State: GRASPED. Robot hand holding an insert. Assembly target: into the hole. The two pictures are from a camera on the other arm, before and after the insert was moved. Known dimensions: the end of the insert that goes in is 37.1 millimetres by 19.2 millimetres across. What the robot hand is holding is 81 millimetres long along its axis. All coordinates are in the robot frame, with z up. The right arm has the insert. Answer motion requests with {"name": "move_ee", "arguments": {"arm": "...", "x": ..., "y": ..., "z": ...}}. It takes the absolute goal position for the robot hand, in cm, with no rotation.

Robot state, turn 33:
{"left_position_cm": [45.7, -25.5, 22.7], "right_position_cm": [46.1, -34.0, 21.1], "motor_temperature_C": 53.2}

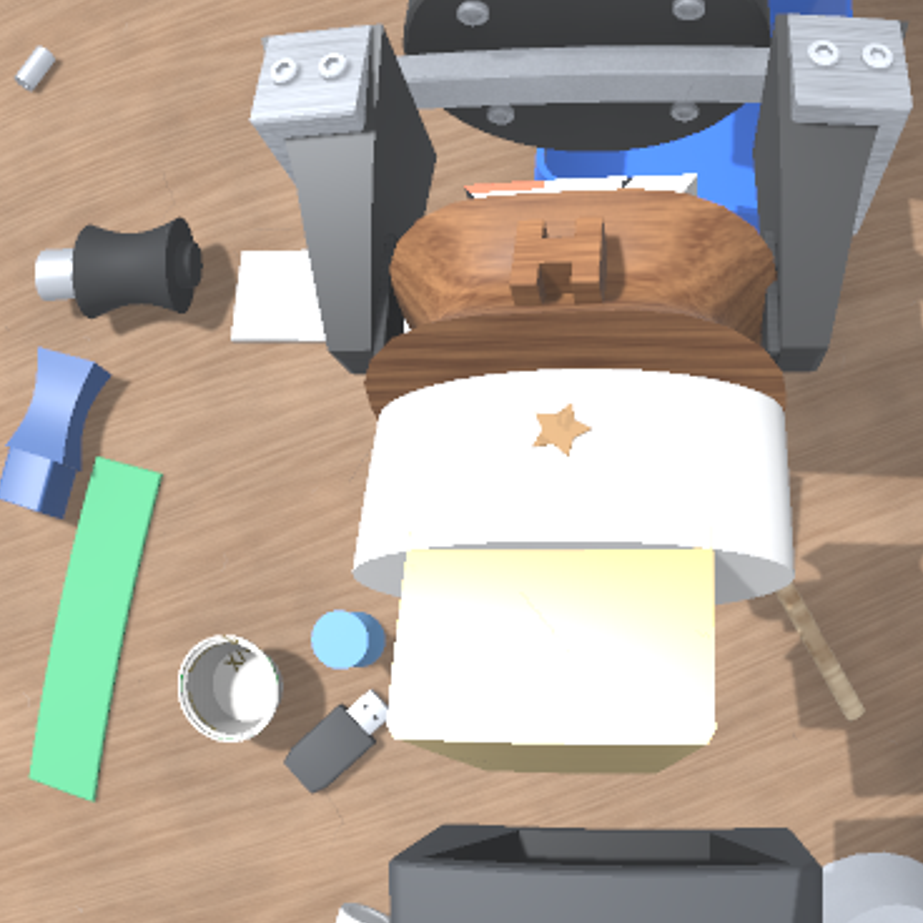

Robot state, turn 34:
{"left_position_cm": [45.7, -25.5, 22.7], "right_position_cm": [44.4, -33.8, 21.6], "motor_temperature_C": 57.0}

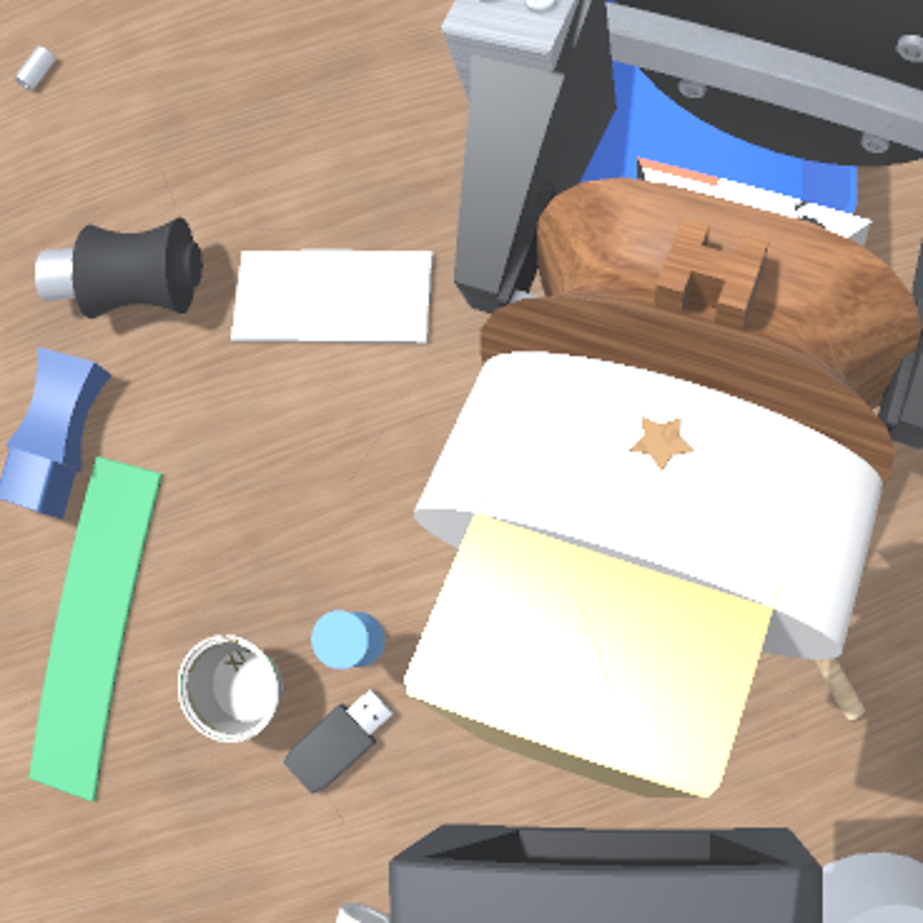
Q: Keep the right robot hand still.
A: {"name": "move_ee", "arguments": {"arm": "right", "x": 44.4, "y": -33.8, "z": 21.6}}
